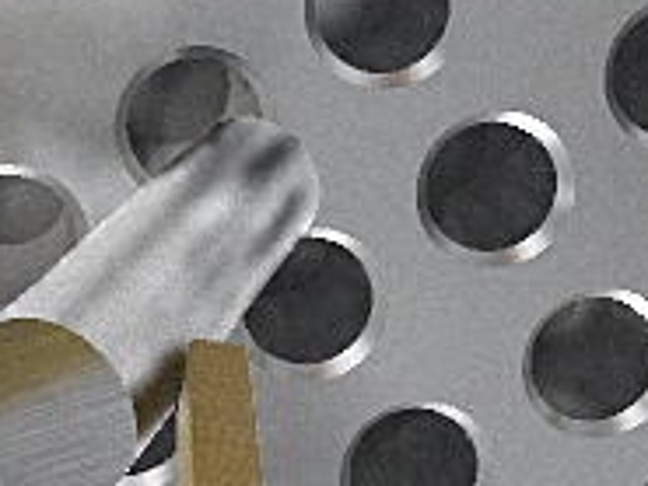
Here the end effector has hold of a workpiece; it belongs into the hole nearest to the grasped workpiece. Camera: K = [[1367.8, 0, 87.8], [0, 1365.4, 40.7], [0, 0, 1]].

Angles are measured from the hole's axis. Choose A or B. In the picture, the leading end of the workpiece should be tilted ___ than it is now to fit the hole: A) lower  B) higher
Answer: A
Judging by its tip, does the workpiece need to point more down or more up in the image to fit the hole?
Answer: down
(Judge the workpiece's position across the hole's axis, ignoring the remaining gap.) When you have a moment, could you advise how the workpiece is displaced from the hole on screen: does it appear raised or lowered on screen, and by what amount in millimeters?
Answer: Lowered, 7 mm
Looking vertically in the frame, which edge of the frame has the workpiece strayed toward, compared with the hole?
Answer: The bottom edge
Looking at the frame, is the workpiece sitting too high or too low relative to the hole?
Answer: Too low
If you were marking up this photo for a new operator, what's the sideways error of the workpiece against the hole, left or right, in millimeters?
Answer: Right, 7 mm
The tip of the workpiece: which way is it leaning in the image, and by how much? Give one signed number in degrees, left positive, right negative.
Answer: -27°
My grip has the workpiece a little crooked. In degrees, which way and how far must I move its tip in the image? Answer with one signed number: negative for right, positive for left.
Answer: 27°
